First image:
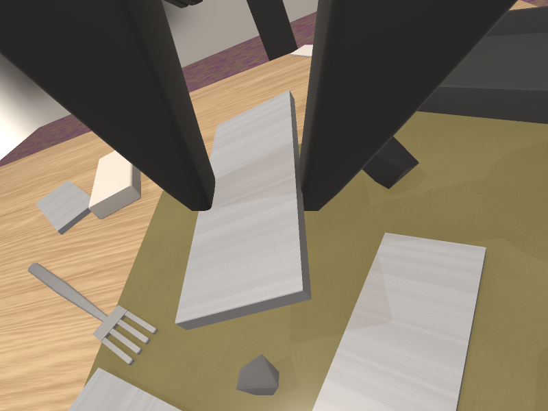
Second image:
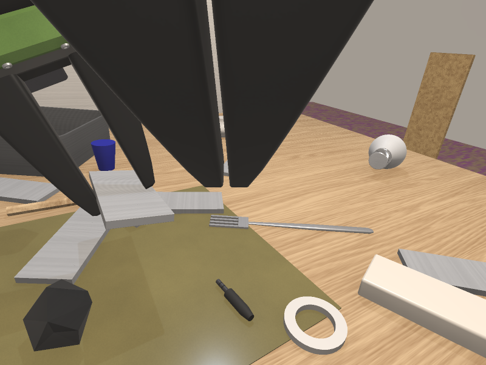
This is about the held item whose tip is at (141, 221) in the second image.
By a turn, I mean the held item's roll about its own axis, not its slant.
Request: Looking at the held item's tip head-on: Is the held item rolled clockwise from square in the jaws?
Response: yes
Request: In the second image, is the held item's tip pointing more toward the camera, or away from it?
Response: toward
